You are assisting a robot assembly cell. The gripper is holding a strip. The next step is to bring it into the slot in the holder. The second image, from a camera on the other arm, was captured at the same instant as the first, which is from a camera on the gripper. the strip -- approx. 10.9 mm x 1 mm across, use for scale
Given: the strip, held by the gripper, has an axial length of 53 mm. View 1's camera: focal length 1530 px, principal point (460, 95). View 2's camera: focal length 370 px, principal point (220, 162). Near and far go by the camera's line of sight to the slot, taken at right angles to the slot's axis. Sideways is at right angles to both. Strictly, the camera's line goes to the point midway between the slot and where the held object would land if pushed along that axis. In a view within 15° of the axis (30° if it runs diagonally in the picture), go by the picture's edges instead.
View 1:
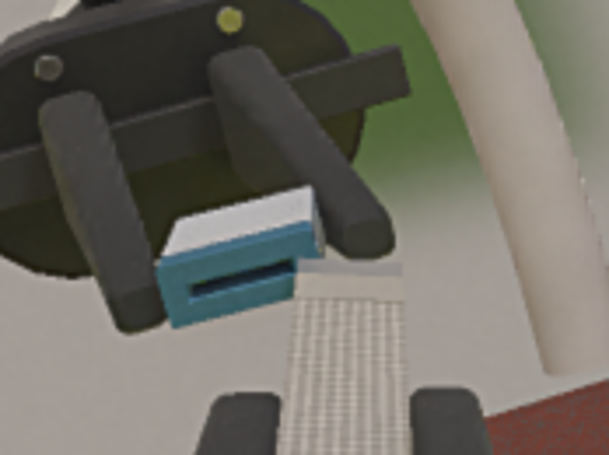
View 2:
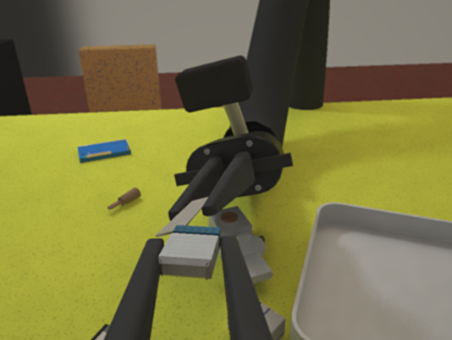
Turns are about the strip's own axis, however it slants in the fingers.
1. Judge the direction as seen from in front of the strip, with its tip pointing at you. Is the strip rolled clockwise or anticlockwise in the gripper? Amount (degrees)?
Anticlockwise, 4 degrees
